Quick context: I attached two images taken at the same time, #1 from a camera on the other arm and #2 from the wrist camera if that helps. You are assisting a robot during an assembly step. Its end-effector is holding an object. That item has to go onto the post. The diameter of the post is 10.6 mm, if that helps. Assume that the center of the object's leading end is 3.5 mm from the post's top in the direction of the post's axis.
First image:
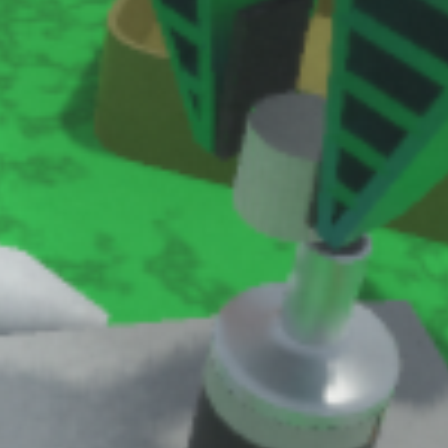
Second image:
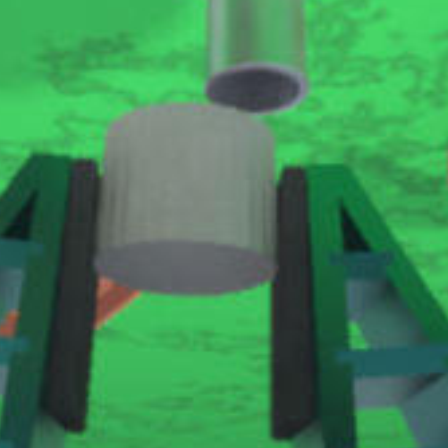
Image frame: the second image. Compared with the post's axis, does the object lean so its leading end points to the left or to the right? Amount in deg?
0.0 deg

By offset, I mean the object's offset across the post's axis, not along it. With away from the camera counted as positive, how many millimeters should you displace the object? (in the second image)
-4.4 mm

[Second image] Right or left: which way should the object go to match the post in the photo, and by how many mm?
Right, 6.6 mm

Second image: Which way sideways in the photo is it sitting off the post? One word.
left
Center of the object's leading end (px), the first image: (289, 205)
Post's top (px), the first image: (337, 237)
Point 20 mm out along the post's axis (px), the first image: (368, 127)
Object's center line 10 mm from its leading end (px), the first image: (302, 151)
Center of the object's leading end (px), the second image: (190, 141)
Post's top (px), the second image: (256, 91)
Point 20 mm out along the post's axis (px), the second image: (258, 275)
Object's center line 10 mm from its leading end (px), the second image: (186, 229)
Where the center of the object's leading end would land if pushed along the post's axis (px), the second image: (191, 112)
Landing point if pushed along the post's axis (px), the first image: (284, 224)

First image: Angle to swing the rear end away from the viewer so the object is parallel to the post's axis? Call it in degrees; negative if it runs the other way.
0.0
